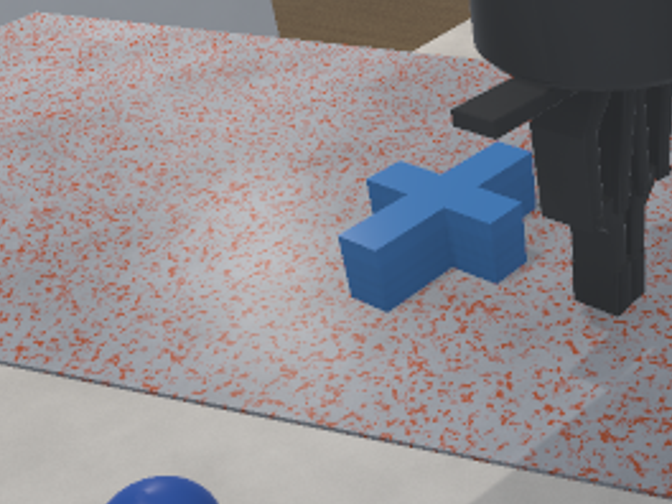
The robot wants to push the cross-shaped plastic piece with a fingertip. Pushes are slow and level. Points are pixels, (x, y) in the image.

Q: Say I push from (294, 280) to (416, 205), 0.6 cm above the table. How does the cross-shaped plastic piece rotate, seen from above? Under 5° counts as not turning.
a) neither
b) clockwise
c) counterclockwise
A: b
